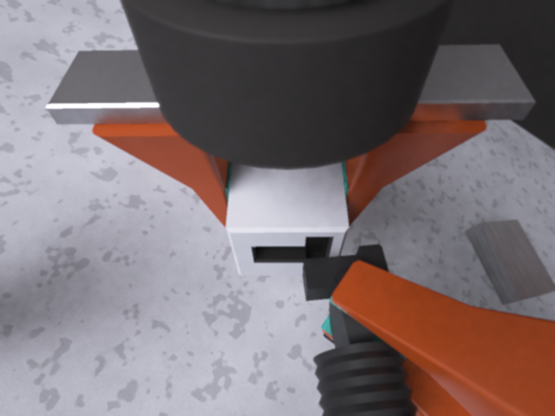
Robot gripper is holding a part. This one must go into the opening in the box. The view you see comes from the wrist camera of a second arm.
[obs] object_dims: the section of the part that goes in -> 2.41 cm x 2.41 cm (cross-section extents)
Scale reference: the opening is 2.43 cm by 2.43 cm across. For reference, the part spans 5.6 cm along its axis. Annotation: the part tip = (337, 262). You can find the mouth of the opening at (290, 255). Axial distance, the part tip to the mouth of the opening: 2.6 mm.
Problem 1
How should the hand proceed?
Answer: Tilt the part's back end 6° to the left, pivoting on its tip. Shift the part 16 mm to the left and 2 mm toward the viewer. Then slide it straight in.
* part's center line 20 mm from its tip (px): (349, 322)
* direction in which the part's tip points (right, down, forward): [-0.09, -0.83, 0.54]
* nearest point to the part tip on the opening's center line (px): (291, 262)
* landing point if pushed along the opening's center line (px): (337, 255)
